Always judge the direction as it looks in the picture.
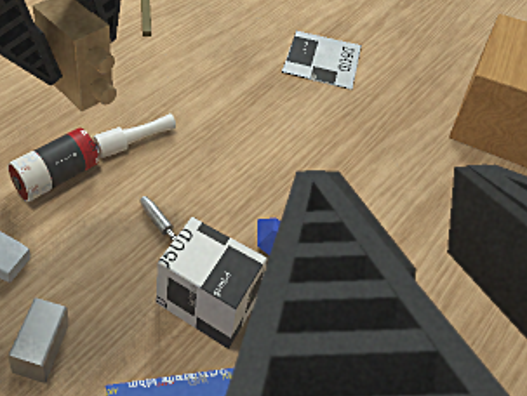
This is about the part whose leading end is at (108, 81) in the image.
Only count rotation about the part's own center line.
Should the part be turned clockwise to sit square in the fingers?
no
